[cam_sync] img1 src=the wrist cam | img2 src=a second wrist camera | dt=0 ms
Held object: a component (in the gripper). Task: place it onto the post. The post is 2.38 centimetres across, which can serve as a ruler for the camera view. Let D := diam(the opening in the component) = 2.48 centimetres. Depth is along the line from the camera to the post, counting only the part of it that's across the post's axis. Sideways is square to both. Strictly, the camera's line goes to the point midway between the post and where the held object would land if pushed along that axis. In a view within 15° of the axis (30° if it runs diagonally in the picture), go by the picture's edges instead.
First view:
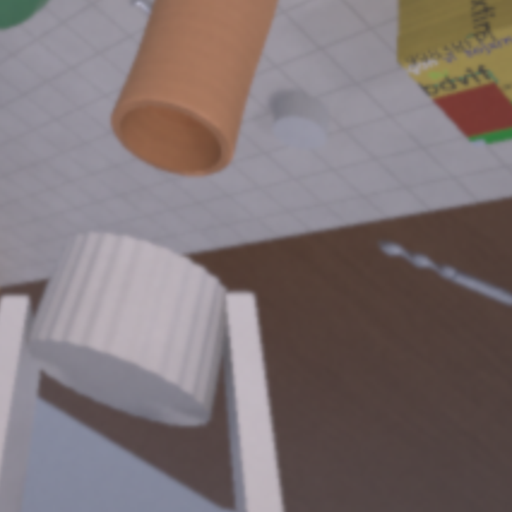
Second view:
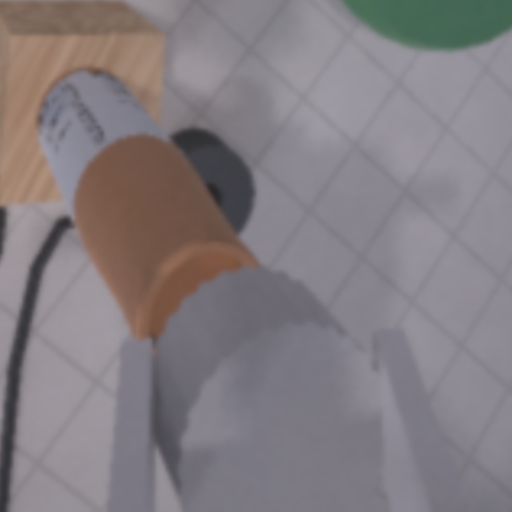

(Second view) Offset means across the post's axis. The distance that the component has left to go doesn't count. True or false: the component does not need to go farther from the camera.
False
